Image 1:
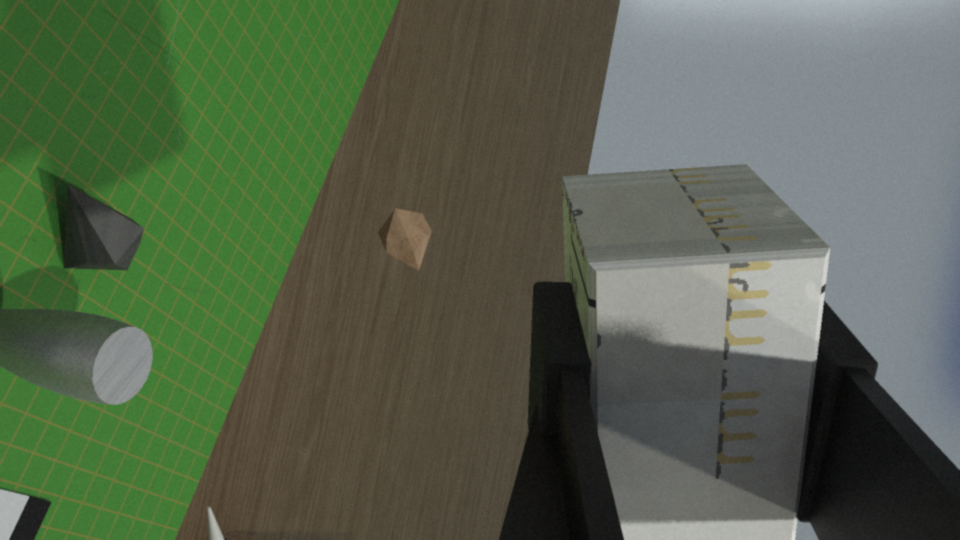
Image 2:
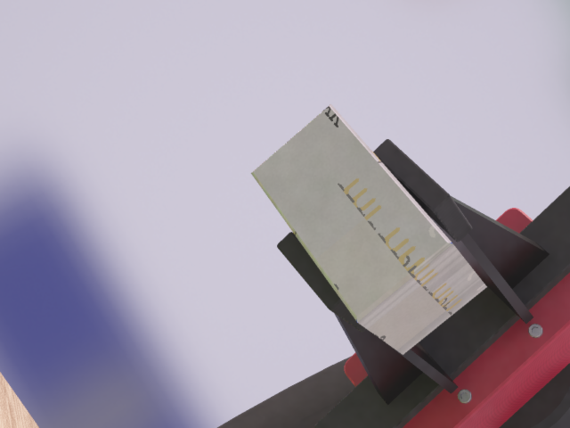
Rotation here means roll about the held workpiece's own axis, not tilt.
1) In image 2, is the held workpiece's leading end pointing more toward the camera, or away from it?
Toward
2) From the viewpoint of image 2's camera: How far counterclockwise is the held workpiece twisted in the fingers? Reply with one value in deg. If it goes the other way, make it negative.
-4
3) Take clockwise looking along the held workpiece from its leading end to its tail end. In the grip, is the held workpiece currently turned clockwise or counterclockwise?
Clockwise
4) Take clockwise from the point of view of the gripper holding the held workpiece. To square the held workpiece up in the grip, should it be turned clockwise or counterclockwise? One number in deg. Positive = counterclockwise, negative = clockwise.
-4
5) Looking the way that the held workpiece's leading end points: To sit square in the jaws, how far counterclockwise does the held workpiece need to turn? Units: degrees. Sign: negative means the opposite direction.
-4
